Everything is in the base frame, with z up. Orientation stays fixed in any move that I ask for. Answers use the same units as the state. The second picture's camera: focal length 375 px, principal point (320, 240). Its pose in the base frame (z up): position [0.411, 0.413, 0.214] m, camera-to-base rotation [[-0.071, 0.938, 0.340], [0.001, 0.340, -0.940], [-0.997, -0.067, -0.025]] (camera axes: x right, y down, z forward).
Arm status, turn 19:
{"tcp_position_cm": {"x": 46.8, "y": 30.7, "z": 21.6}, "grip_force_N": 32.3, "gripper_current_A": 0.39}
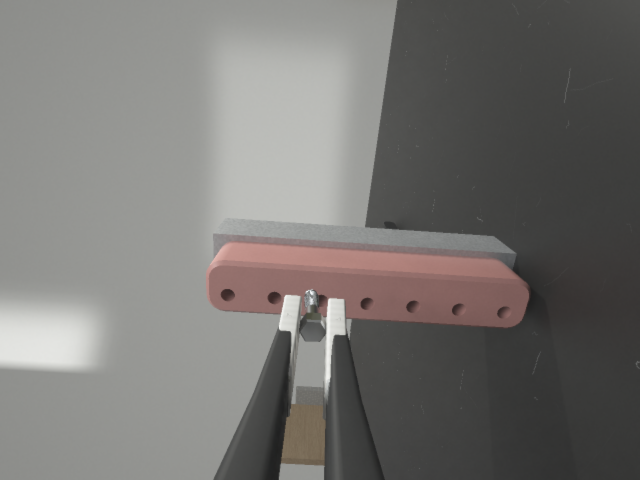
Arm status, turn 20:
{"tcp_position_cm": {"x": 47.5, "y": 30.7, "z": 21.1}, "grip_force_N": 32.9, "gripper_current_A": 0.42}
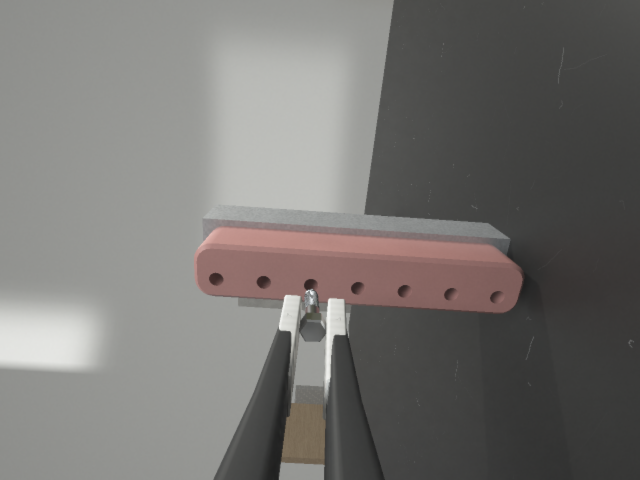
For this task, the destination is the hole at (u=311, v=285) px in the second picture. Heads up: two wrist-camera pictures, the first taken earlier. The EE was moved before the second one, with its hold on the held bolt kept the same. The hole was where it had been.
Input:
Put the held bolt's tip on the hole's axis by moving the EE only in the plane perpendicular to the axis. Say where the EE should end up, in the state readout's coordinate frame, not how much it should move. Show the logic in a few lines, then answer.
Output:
Now at {"x": 47.5, "y": 30.7, "z": 21.1}
Move by {"x": 0.7, "y": 0.0, "z": 0.0}
x: 47.5 + 0.7 = 48.2
y: 30.7 + 0.0 = 30.7
z: 21.1 + 0.0 = 21.1
=> {"x": 48.2, "y": 30.7, "z": 21.1}

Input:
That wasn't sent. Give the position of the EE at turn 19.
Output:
{"x": 46.8, "y": 30.7, "z": 21.6}
